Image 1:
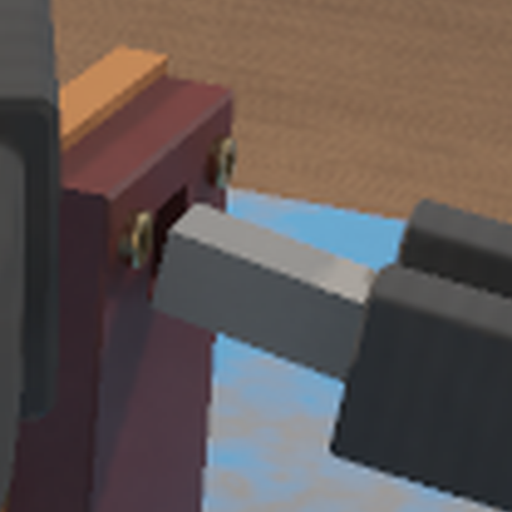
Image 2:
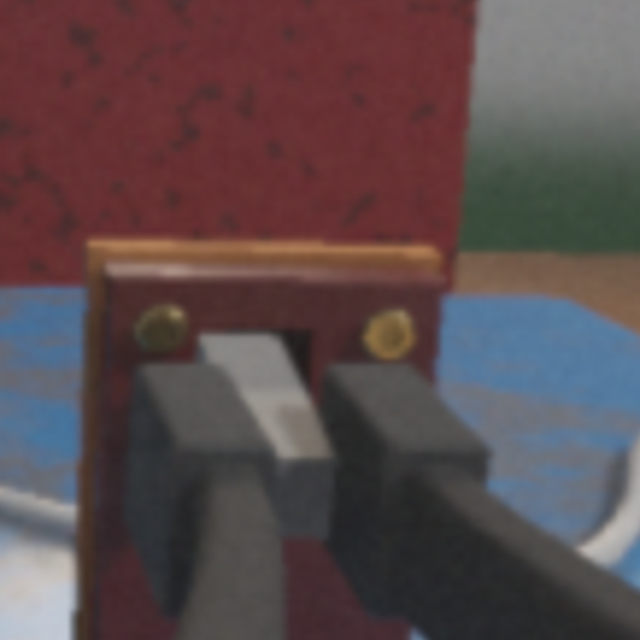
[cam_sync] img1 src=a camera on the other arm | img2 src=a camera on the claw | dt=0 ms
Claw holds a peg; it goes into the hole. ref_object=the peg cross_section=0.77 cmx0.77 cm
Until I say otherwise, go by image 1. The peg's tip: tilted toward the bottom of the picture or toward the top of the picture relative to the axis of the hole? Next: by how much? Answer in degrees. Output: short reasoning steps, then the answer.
Tip at (173, 254)
10 mm back along its center line: (277, 294)
If it were straight, that would be at (280, 276)
The difference has a component of 17.8 px toward the bottom of the picture
At about 11.45 px/mm, that's 17.8 / 11.45 = 1.6 mm
Its rear end leans asin(1.6 / 10) = 9° that way, so its tip points toward the top of the picture
So: Up, 9°
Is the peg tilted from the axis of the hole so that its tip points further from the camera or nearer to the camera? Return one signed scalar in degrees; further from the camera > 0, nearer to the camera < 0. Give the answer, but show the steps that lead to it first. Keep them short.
If it were straight, the peg would be seen about 73° from end-on
It's seen about 78° from end-on
Its rear end leans 78 - 73 = 5° further from the camera, so its tip points nearer to the camera
So: -5
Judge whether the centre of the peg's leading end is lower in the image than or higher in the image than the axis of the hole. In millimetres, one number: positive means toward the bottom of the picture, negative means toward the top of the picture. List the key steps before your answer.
Tip at (173, 254), hole at (168, 242)
Gap along the axis ≈ 1.8 mm
Pushed straight in, it lands at (155, 250)
Its miss has a component of 10.0 px toward the bottom of the picture
Scale that way ≈ 11.19 px/mm
Offset = 10.0 / 11.19 = 0.9 mm
So: 0.9
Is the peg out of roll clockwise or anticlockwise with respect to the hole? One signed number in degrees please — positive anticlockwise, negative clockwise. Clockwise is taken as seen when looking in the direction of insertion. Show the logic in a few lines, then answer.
Across its tip, its midline runs from (163, 292) to (183, 216)
Matched to the hole, that would run from (163, 292) to (183, 216)
So it's rolled about 0°
So: 0
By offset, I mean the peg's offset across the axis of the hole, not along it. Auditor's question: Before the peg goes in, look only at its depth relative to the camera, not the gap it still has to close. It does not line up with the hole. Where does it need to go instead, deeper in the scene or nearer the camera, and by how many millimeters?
Deeper in the scene, 3.4 mm
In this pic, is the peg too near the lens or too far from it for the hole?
Too near
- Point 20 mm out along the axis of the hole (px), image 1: (380, 287)
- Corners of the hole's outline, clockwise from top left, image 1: (154, 212), (187, 182), (181, 272), (148, 304)
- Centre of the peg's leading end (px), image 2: (234, 370)
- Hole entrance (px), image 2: (266, 372)
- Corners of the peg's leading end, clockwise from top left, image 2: (199, 334), (276, 336), (269, 405), (193, 404)
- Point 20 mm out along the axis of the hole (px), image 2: (305, 423)
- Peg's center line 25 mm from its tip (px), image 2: (281, 485)
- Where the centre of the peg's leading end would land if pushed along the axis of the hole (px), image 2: (232, 366)
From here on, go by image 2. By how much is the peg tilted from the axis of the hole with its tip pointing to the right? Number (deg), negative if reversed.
-1
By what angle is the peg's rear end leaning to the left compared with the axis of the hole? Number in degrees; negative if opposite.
-1
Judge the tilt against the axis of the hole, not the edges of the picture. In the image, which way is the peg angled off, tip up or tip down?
Tip up
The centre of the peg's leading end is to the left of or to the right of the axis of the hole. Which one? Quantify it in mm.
Left, 3.5 mm
